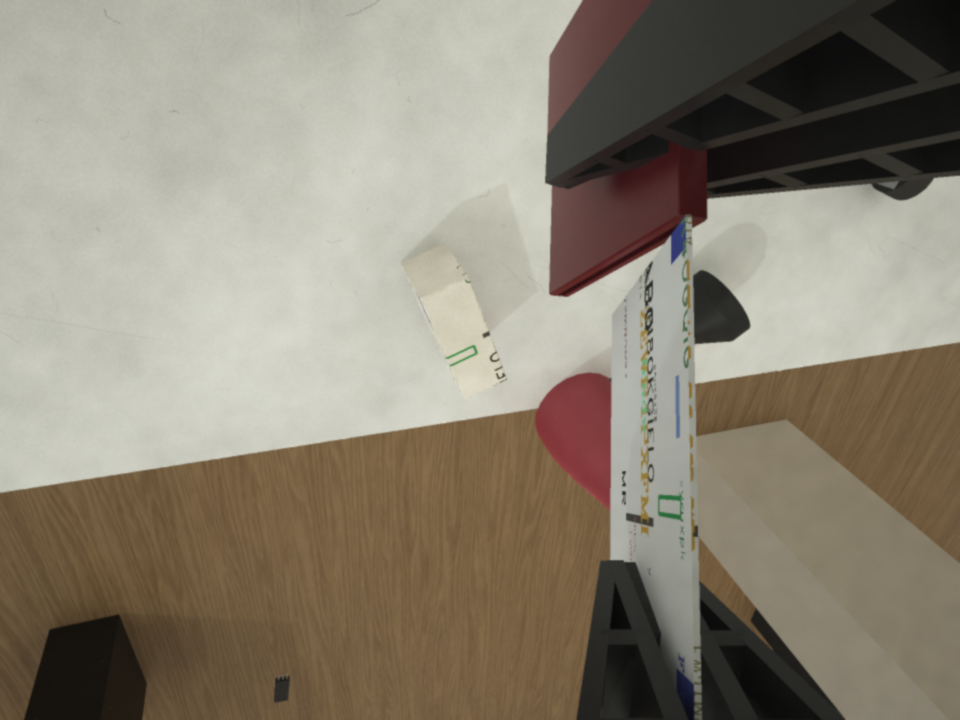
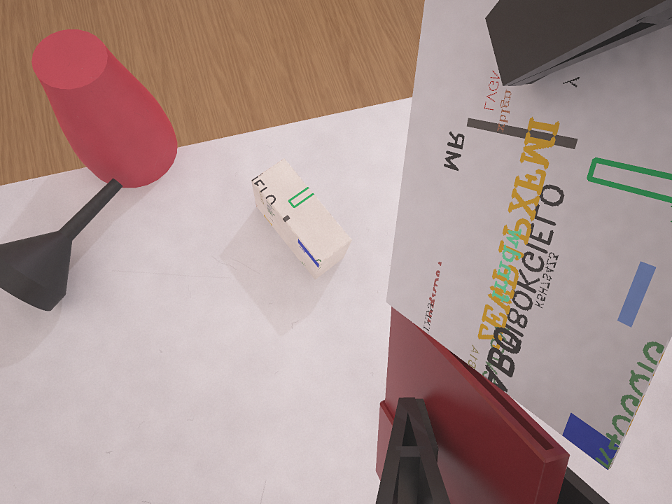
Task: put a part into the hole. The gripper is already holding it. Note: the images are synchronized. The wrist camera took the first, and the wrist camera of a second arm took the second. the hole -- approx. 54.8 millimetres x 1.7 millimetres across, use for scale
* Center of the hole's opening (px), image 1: [610, 266]
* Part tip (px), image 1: [642, 275]
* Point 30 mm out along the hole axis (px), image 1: [608, 414]
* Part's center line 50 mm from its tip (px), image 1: [643, 548]
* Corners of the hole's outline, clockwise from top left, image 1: [558, 294], [680, 223], [689, 224], [565, 294]
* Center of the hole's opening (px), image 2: [457, 355]
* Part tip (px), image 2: [471, 366]
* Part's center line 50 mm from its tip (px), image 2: [535, 101]
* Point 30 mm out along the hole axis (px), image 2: [475, 225]
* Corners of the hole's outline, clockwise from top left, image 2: [401, 301], [406, 301], [551, 445], [543, 447]
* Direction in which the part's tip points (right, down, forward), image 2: [-0.06, 0.91, 0.41]
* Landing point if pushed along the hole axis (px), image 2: [469, 381]
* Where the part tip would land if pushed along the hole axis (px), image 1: [643, 256]
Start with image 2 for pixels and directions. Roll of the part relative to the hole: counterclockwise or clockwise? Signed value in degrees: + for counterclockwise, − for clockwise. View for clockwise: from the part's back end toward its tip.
15
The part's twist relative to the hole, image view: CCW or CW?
CCW
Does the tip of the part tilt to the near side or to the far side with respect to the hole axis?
Far side
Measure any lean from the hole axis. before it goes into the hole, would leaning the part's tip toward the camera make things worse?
no
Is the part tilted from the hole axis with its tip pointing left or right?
Left
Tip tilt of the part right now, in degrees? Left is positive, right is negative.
+4°
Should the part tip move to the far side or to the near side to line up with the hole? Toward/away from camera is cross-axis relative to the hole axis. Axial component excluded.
Far side
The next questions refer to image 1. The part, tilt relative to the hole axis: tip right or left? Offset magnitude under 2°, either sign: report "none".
none
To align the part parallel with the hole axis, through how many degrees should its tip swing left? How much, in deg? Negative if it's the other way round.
0
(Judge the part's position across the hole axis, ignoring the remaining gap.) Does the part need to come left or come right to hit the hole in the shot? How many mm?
Left, 6.1 mm
